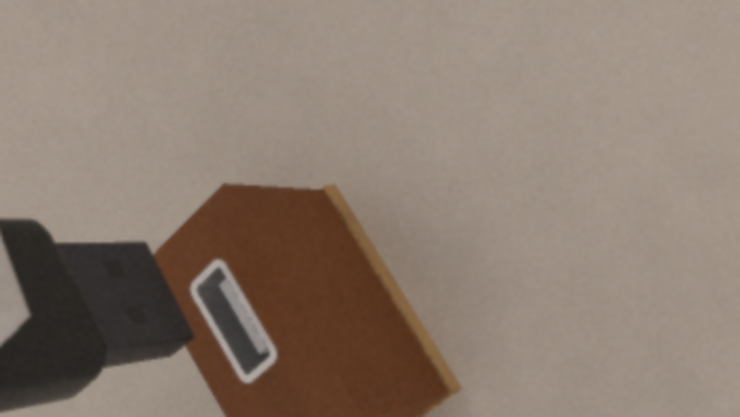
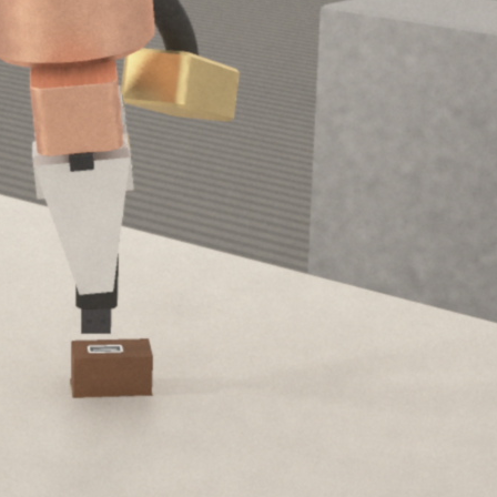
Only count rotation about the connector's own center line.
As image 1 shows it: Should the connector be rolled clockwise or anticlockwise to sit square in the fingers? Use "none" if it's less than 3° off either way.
none
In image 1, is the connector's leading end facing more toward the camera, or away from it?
Away
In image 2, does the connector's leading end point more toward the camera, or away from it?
Away
